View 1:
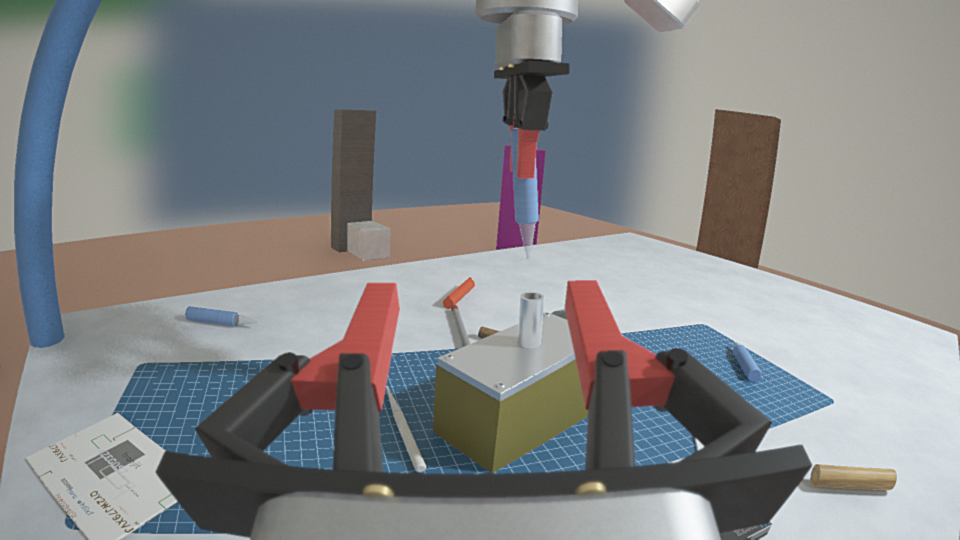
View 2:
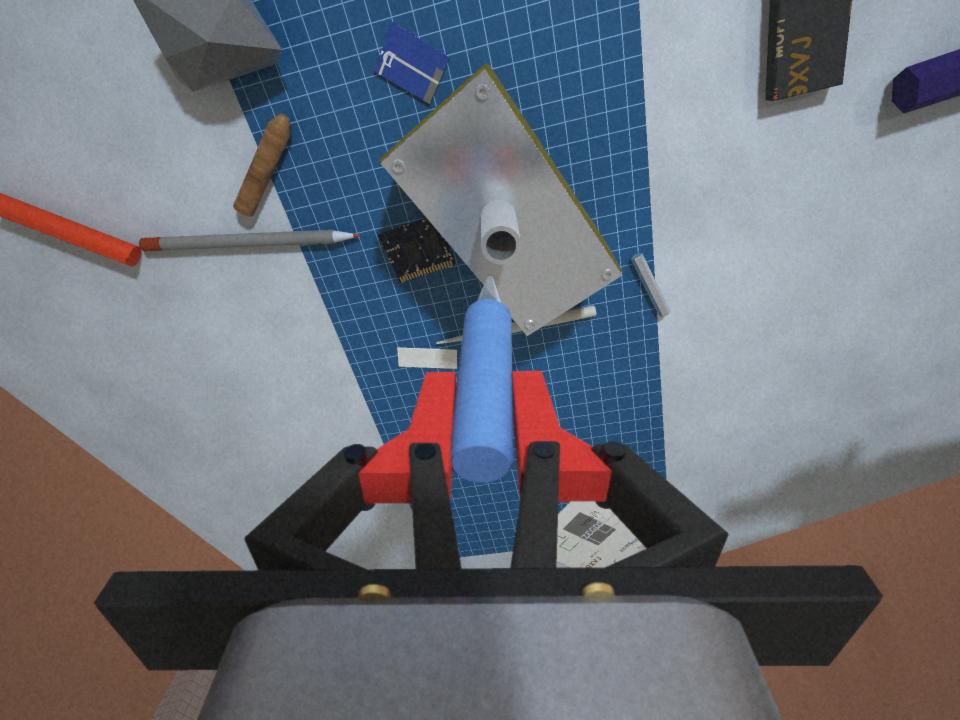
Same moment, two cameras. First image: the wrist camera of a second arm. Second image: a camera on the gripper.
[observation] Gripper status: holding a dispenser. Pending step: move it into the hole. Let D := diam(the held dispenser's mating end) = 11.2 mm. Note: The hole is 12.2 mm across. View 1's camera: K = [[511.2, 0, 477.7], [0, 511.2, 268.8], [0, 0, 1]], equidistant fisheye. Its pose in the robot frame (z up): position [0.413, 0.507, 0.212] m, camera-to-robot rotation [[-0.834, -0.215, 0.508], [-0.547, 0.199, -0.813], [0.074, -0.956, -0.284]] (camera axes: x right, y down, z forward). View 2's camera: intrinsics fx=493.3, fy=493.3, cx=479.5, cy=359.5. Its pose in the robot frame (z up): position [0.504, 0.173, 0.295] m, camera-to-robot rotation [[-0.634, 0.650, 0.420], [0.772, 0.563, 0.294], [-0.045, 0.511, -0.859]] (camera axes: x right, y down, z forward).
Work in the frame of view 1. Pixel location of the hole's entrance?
x=532, y=296
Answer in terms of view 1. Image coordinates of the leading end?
x=528, y=258
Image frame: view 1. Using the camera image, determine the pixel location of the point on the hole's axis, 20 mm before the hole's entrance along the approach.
x=534, y=268
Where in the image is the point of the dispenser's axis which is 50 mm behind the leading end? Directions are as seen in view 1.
x=525, y=184
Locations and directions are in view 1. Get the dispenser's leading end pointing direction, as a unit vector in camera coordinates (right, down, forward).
[0.07, 0.95, 0.30]
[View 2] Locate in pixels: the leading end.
x=490, y=278
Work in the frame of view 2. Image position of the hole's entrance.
x=501, y=245
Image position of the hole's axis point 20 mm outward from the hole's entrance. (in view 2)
x=503, y=265
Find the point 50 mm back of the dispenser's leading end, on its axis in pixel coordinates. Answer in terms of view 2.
x=485, y=365
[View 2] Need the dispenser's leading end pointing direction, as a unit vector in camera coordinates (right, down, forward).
[0.04, -0.63, 0.78]
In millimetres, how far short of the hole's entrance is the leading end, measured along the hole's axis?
24.9 mm
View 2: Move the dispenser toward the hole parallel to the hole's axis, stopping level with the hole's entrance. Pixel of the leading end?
x=488, y=252
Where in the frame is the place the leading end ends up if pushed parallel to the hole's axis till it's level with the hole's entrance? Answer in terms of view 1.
x=526, y=293
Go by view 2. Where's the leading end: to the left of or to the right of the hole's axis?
Left
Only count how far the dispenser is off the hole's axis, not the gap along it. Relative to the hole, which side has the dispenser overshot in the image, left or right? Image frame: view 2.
Left
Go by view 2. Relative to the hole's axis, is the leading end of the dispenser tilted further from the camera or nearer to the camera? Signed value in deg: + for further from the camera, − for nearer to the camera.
-5
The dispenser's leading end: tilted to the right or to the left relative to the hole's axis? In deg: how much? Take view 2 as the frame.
Right, 3 degrees
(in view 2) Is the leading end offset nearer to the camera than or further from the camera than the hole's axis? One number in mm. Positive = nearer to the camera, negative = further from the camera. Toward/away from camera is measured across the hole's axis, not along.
-2.6
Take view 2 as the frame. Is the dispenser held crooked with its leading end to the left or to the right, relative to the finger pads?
Right
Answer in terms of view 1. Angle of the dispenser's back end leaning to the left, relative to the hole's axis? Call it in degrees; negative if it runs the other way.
5
